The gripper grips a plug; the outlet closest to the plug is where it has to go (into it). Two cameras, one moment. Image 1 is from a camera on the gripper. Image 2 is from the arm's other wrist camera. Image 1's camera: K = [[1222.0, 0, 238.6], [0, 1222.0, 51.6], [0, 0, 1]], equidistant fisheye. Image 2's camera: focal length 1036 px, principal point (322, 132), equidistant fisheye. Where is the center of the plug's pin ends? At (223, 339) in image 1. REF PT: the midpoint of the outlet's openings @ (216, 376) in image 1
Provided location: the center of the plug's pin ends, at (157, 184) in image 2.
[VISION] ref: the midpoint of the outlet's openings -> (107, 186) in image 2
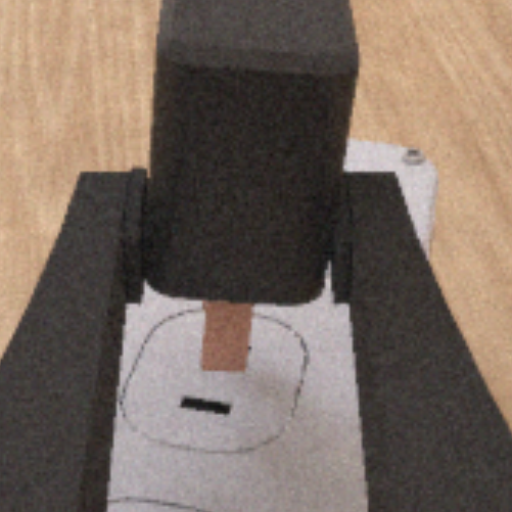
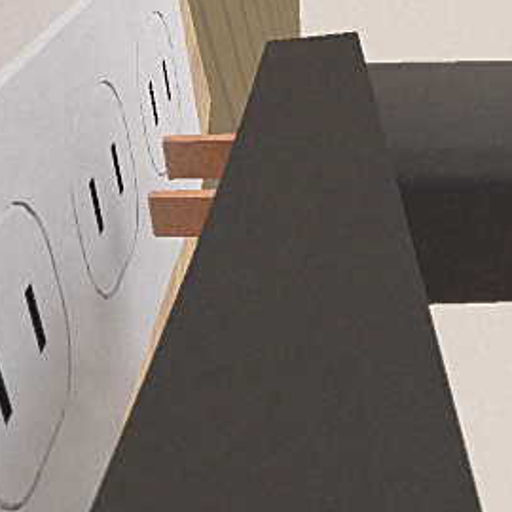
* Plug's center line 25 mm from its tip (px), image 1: (238, 199)
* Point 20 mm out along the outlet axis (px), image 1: (214, 269)
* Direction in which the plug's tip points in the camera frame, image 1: [-0.09, 0.88, 0.48]
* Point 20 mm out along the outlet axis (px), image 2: (257, 171)
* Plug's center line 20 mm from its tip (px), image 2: (309, 182)
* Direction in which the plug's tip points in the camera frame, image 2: [-1.00, 0.02, 0.03]
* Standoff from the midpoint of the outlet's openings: 6.6 mm
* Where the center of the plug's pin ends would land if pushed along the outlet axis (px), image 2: (110, 189)
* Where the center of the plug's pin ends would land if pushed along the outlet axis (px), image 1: (223, 372)
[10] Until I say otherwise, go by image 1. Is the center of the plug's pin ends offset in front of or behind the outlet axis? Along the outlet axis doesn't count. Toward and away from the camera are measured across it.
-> Behind
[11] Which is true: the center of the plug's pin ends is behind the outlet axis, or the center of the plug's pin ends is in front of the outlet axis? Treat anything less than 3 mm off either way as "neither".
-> neither
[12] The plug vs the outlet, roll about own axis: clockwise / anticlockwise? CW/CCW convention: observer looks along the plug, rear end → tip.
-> Anticlockwise
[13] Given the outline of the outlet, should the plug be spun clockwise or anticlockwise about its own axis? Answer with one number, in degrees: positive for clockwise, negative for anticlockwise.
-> 13
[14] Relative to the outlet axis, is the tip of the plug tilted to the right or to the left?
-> Left
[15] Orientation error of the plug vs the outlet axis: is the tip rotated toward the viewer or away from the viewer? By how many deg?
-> 1° away
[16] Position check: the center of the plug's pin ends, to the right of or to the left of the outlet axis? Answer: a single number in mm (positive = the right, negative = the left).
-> 1.1
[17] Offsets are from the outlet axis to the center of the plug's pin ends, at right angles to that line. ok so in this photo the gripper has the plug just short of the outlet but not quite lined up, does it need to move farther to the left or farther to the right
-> farther to the left
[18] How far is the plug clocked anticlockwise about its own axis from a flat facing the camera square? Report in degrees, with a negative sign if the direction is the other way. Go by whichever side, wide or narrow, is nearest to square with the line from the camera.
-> 3
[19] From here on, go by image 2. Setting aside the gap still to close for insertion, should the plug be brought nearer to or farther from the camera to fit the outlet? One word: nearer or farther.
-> nearer
